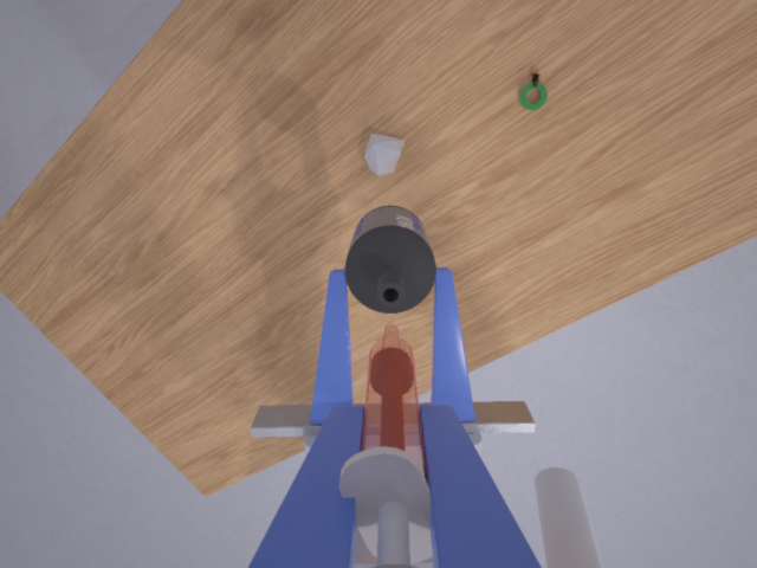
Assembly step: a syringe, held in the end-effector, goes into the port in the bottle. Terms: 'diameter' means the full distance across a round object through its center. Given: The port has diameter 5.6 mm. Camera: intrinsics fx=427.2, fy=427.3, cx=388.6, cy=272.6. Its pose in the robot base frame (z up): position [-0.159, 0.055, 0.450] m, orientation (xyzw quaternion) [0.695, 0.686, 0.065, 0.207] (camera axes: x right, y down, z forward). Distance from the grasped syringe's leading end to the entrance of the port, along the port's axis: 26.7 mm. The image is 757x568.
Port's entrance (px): (390, 295)
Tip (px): (391, 329)
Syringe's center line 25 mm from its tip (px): (391, 377)
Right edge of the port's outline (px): (398, 295)
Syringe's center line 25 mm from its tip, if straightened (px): (391, 377)
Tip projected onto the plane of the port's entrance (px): (390, 295)

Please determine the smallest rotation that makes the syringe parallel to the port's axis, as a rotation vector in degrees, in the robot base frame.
[0, 0, 0]

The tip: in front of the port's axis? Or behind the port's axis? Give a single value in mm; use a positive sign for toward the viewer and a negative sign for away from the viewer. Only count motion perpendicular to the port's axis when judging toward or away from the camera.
0.0

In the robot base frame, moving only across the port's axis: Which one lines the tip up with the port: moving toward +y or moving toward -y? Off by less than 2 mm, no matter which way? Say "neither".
neither
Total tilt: 0 deg
